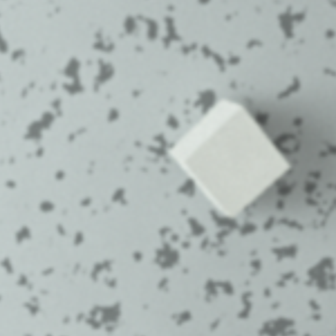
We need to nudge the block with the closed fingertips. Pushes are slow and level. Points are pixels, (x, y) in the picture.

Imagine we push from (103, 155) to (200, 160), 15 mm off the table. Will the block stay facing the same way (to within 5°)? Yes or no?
Yes
